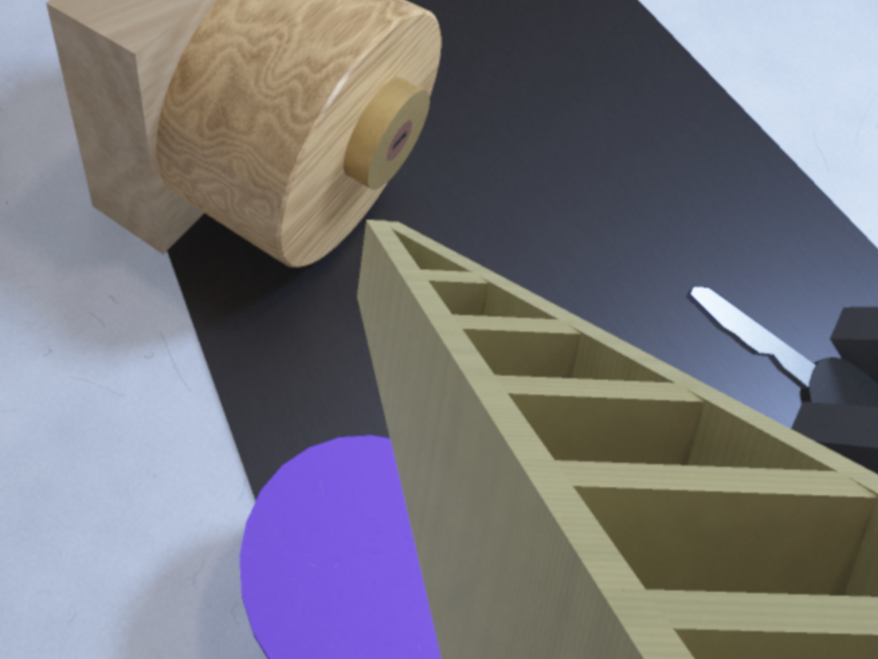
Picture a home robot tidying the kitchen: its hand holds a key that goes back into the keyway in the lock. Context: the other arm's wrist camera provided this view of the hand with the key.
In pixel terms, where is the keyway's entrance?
[399, 140]
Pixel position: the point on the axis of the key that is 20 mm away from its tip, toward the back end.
[764, 346]
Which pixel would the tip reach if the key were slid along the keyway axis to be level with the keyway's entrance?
[397, 135]
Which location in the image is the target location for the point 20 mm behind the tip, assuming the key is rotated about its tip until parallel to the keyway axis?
[778, 339]
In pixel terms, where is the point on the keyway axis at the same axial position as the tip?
[687, 295]
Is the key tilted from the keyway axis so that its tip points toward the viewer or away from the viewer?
toward
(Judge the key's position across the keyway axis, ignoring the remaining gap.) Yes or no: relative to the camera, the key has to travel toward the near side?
No
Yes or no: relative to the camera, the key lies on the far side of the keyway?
No
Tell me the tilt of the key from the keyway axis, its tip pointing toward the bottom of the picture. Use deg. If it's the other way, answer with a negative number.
-8
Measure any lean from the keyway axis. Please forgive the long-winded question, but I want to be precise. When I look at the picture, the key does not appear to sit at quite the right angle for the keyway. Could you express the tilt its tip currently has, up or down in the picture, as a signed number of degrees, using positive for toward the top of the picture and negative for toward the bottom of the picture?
+8°
